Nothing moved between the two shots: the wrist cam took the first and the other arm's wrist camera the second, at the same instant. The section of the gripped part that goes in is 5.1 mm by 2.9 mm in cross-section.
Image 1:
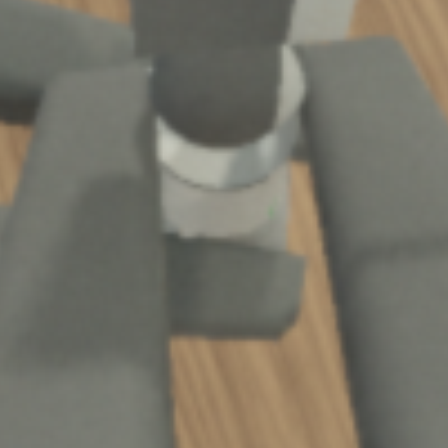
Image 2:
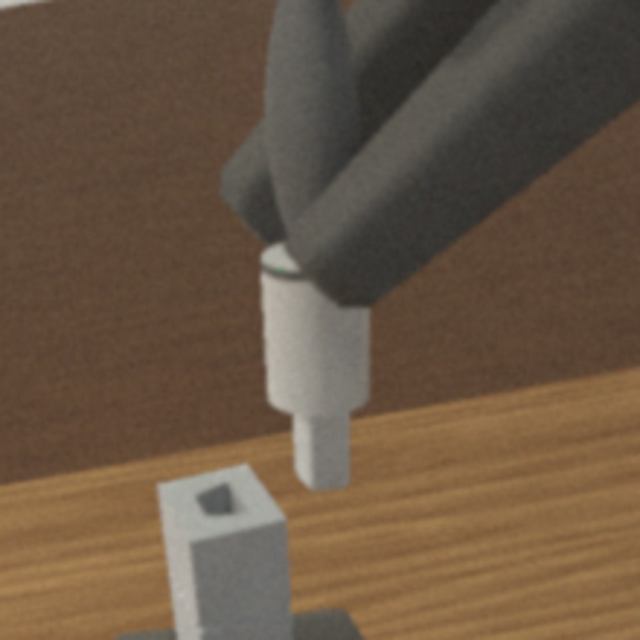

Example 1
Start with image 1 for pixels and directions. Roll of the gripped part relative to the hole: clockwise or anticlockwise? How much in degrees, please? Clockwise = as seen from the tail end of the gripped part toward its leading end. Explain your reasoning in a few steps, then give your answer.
Across its leading end, its midline runs from (182, 219) to (247, 213)
Matched to the hole, that would run from (182, 218) to (247, 214)
So it's rolled about 1° anticlockwise
=> Anticlockwise, 1°
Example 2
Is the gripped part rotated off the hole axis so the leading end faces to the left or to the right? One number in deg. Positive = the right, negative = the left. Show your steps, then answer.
Leading end at (215, 216)
30 mm back along its center line: (233, 39)
If it were straight, that would be at (203, 29)
The difference has a component of 29.3 px to the right
At about 19.69 px/mm, that's 29.3 / 19.69 = 1.5 mm
Its tail end leans asin(1.5 / 30) = 3° that way, so its leading end points to the left
=> -3
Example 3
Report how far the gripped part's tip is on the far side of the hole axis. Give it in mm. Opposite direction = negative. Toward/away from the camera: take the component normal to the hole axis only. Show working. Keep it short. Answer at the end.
Image 1: leading end at (215, 216), hole at (216, 111)
Image 2: leading end at (320, 479), hole at (219, 501)
Let g be the gap along the axis, d the offset away from image 1's camera, and s the offset to the right in image 1
s ≈ -0.5 mm
In image 1 it looks -7.1 mm out along the axis: 0.38 g + 0.93 d + 0.01 s = -7.1
In image 2 it looks 0.8 mm out along the axis: 0.88 g - 0.1 d + 0.47 s = 0.8
Solving: g = 0.3 mm, d = -7.7 mm
=> -7.7
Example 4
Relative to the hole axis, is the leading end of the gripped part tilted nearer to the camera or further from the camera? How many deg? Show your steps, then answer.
If it were straight, the gripped part would be seen about 19° from end-on
It's seen about 18° from end-on
Its tail end leans 19 - 18 = 1° nearer to the camera, so its leading end points further from the camera
=> Further, 1°
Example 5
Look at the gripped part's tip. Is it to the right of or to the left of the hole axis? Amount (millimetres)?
Left, 0.5 mm
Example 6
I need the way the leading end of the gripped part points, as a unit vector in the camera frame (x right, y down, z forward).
[0.09, 0.34, 0.94]
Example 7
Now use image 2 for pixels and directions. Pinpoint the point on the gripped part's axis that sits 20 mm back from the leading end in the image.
(313, 198)
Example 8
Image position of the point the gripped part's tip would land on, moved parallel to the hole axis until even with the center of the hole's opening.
(321, 482)
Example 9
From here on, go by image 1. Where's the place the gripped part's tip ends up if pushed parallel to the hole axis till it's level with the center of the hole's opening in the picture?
(215, 217)
